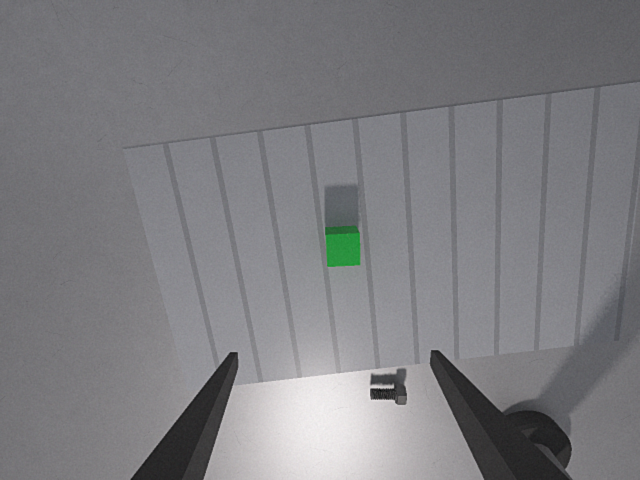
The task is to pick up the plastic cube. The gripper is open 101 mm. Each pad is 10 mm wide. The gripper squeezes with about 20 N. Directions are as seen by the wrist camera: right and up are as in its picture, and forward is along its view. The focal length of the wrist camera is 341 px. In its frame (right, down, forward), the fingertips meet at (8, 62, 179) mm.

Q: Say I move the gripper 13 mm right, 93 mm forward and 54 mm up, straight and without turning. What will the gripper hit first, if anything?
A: Nothing

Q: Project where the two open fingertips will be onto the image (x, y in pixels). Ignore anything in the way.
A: (282, 249) and (409, 249)
